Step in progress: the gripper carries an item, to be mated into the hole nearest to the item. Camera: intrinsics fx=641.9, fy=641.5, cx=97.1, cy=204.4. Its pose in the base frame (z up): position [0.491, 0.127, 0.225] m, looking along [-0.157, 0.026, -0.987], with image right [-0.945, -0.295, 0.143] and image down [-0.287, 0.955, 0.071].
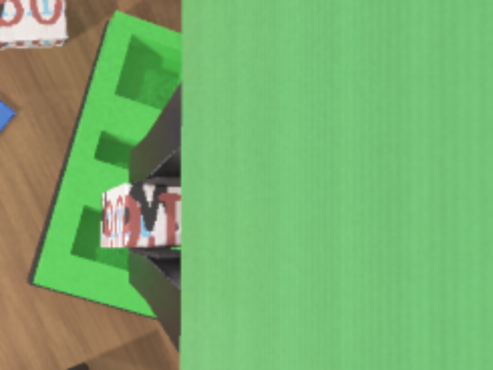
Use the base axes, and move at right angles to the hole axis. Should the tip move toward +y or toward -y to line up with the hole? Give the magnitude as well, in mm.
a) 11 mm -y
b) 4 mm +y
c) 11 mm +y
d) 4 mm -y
b
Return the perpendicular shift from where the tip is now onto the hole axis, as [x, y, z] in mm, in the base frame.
[0.2, 4.4, 0.7]
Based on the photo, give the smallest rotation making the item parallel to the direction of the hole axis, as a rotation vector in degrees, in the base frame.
[0, 0, 0]
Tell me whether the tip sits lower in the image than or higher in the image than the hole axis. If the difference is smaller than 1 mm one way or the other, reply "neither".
Higher
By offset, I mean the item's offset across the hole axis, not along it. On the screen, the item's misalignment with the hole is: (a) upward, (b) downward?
(a) upward
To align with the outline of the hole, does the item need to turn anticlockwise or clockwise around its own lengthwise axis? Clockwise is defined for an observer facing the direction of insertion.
Clockwise
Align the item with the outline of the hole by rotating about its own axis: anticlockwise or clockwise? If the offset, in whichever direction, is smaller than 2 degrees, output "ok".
Clockwise
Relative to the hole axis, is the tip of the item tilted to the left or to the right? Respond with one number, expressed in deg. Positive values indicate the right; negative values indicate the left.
0
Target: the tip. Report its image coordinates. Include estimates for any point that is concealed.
[134, 221]
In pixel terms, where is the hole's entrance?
[107, 238]
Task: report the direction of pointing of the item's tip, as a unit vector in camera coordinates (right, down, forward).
[-0.18, 0.07, 0.98]
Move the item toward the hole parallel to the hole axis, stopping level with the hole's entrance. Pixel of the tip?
[112, 225]
